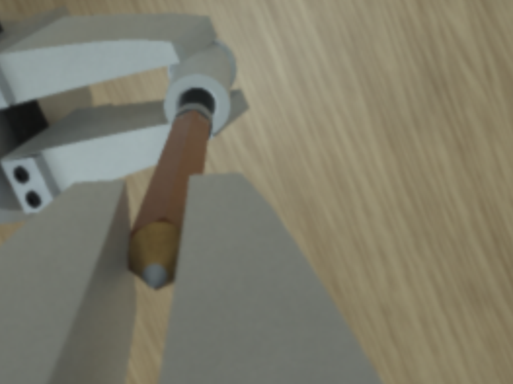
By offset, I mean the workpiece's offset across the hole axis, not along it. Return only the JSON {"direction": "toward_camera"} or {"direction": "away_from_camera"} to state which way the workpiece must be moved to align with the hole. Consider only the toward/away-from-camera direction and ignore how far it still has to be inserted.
{"direction": "away_from_camera"}
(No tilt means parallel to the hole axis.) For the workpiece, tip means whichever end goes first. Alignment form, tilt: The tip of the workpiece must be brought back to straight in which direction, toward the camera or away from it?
The tip must be brought back 9° toward the camera.
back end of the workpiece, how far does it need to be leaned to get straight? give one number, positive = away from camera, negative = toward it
+9°
